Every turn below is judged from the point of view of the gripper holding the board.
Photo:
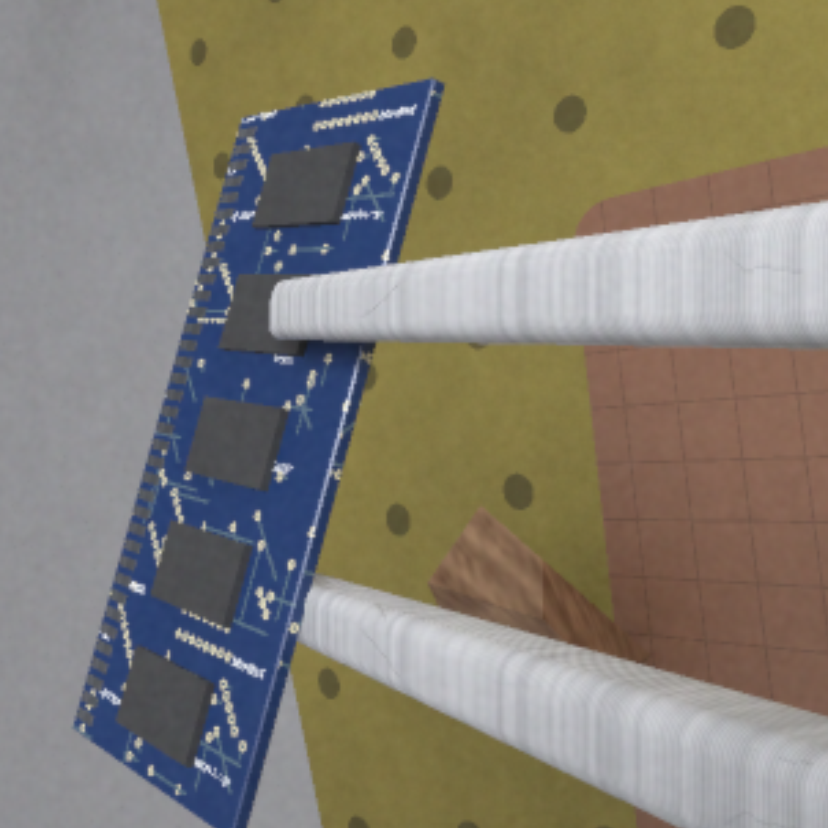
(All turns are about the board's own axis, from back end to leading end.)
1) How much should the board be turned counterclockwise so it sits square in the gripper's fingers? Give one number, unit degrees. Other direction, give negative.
17
